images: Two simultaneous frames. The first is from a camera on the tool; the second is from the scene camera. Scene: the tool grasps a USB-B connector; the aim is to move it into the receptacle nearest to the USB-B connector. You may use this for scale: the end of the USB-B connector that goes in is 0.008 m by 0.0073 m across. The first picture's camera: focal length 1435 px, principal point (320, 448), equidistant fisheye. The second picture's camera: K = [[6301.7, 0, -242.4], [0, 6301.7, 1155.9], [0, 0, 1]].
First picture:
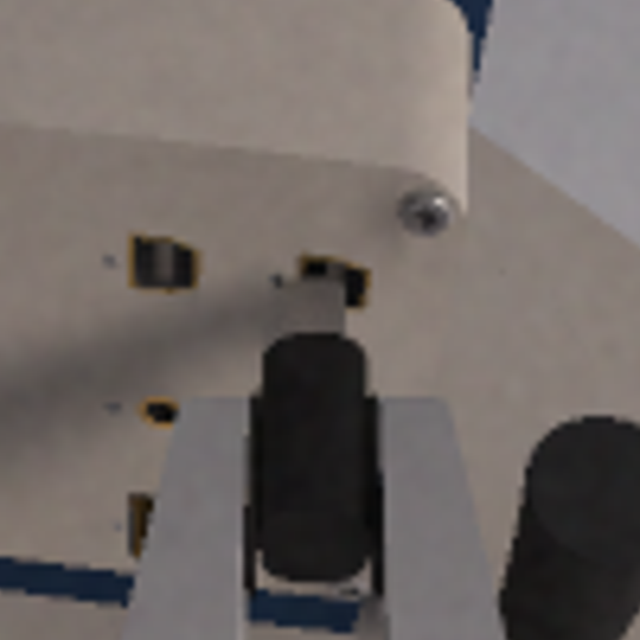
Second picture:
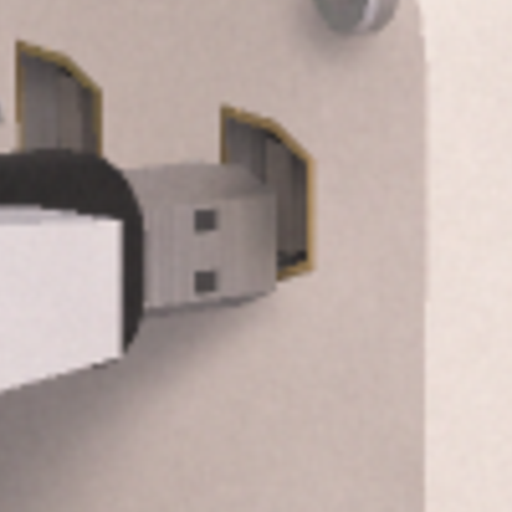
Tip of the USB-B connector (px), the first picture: (314, 301)
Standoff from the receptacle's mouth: 0.7 mm
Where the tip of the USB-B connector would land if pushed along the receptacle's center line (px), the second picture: (247, 233)
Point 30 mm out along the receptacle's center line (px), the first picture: (311, 484)
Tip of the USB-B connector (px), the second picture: (238, 235)

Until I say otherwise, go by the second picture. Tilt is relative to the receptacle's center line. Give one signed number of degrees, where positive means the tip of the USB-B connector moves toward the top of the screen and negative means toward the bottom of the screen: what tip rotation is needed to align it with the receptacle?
4

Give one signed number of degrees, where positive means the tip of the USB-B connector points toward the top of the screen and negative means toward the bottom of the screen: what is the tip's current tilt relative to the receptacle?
-4
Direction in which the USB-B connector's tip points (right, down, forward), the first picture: [0.00, -0.73, 0.68]

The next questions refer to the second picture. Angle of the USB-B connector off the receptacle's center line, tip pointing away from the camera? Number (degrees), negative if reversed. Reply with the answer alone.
6
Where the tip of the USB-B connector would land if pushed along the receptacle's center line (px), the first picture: (315, 297)
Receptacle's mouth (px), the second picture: (266, 198)
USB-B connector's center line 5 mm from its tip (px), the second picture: (173, 243)

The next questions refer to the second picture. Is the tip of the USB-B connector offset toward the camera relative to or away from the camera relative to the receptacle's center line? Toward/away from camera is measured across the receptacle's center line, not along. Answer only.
Away

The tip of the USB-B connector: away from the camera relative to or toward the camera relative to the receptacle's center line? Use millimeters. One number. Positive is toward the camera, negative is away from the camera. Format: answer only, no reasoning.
-2.6
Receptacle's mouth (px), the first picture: (332, 285)
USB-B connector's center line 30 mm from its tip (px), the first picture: (314, 485)

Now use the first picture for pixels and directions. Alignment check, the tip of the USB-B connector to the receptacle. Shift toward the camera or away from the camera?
Toward

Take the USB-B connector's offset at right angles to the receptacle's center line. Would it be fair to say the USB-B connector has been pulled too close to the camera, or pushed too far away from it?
pushed
